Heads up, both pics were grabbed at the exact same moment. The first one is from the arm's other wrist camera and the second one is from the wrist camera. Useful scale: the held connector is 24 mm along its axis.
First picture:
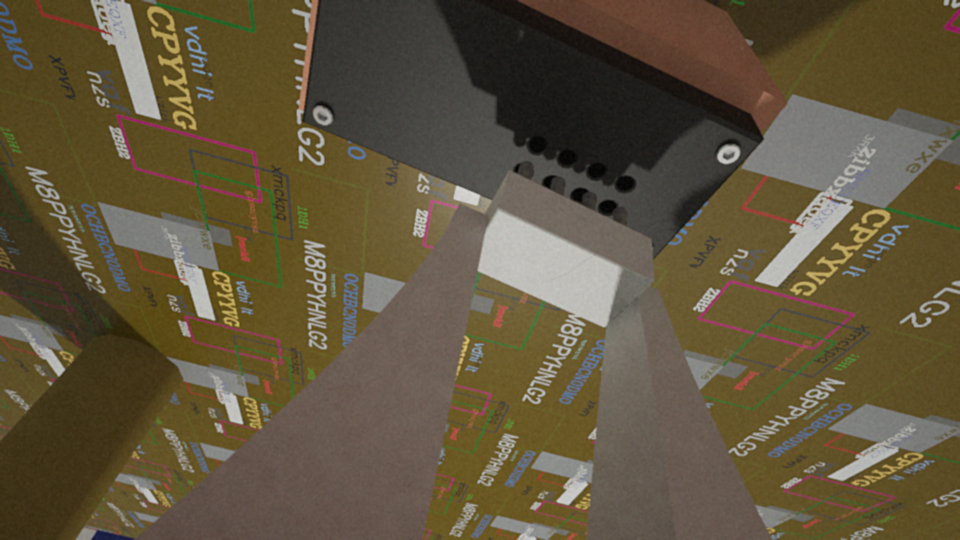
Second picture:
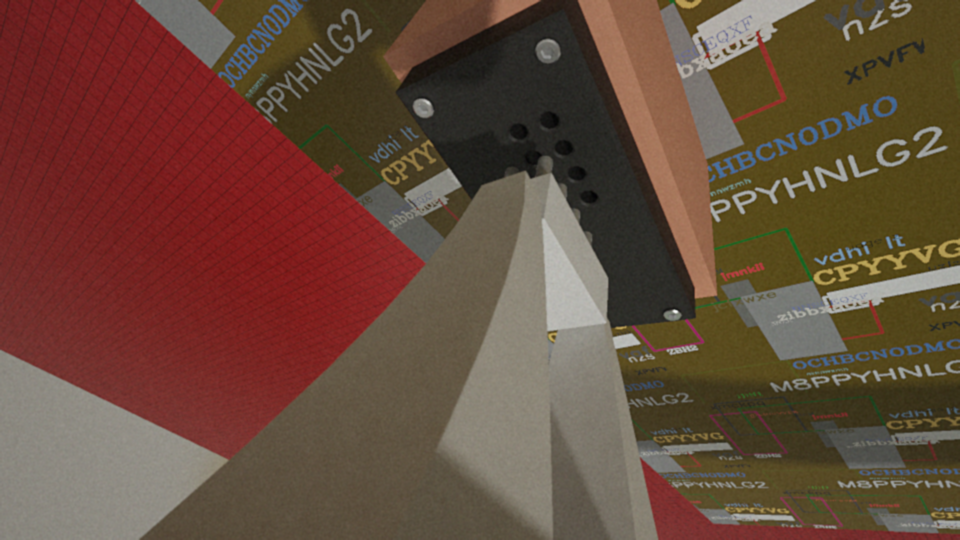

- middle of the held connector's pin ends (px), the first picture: [565, 202]
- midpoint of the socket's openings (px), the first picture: [574, 178]
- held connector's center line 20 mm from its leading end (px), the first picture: [557, 261]
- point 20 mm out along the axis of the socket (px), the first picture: [572, 228]
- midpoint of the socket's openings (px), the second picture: [555, 167]
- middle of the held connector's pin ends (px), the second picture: [550, 205]
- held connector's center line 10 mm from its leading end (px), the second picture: [546, 236]
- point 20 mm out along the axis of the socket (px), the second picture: [541, 222]
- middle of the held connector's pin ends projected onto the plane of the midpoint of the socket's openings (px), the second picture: [558, 173]
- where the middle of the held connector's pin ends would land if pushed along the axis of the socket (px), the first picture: [566, 174]
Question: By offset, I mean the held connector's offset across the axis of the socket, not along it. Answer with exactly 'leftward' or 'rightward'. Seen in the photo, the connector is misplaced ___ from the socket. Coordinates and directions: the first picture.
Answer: leftward
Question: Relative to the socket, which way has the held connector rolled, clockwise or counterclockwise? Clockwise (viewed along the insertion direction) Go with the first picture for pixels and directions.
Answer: clockwise
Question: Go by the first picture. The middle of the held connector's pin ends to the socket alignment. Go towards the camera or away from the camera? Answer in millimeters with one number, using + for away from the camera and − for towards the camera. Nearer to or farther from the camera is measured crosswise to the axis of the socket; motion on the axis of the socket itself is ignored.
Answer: +1.1
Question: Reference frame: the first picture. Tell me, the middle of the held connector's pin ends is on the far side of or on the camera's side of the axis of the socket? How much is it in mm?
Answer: camera's side, 1.1 mm
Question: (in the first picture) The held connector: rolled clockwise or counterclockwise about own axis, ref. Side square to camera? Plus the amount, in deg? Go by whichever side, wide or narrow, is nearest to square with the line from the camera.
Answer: clockwise, 24°
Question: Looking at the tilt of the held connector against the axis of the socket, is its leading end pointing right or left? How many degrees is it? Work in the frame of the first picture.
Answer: right, 3°
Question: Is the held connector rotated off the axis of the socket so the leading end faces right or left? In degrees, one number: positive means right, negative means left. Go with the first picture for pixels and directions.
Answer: +3
